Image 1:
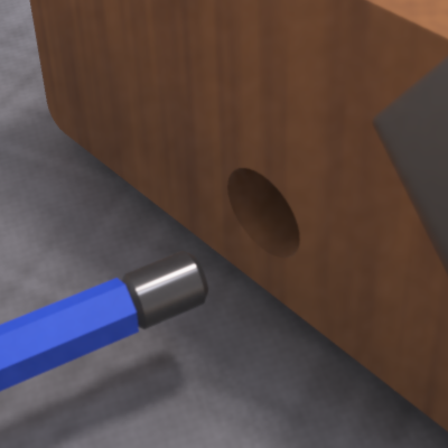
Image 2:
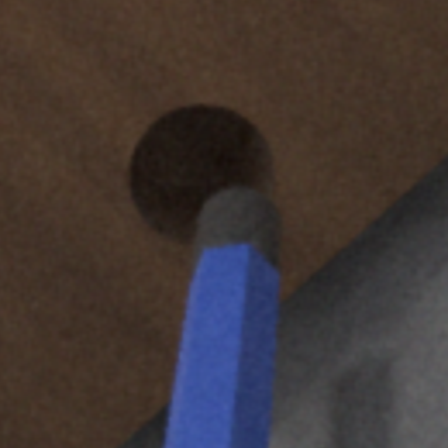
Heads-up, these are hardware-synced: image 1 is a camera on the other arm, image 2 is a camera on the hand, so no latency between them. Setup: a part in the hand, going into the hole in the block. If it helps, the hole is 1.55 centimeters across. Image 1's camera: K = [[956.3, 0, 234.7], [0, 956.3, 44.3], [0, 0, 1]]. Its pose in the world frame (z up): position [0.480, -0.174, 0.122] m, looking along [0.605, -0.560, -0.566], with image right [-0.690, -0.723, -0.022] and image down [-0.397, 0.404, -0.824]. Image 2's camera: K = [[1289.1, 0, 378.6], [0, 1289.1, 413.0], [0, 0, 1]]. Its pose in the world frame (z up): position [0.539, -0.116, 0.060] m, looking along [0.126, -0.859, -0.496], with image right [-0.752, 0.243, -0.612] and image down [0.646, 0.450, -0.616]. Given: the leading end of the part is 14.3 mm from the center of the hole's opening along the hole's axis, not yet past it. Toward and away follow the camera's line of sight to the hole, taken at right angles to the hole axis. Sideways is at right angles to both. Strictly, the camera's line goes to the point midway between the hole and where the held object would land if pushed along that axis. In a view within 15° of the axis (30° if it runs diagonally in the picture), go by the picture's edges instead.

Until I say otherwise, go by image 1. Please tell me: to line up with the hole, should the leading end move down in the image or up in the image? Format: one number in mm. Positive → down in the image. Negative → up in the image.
-1.9

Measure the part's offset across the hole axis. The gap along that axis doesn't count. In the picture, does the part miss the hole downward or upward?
It misses downward in the picture.

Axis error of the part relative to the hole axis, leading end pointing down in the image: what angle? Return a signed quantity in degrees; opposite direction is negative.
13

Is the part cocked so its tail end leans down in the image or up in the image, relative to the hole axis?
Up

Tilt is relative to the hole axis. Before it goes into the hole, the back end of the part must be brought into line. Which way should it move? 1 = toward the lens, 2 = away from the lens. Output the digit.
1

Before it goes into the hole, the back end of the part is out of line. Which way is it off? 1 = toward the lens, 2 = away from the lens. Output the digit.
2

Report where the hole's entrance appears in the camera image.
[262, 213]

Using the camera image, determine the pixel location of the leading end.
[198, 275]

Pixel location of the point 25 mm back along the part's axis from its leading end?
[30, 345]

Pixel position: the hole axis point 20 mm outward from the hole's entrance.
[161, 285]

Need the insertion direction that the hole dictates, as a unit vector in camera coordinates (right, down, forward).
[0.72, -0.40, 0.56]

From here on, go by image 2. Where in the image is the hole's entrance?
[202, 177]

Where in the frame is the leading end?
[241, 220]

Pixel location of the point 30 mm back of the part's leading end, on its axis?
[220, 409]

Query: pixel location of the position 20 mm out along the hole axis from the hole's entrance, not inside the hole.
[230, 241]

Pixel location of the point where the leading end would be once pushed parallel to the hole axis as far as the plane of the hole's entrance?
[221, 177]

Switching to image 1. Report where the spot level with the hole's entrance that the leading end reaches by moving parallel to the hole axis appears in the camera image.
[269, 224]
